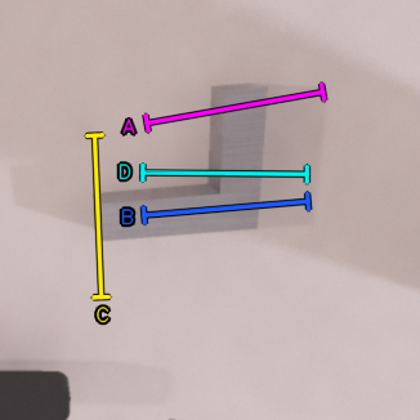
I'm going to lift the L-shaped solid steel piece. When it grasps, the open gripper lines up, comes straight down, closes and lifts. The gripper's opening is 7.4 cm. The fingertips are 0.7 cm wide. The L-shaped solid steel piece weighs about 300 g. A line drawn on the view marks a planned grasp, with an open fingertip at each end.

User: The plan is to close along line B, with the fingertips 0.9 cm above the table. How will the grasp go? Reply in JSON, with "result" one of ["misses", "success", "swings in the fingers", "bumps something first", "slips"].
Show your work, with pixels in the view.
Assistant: Open fingertips: (144, 215) and (308, 201)
Way in: a finger hits the L-shaped solid steel piece at (145, 228).
Answer: {"result": "bumps something first"}
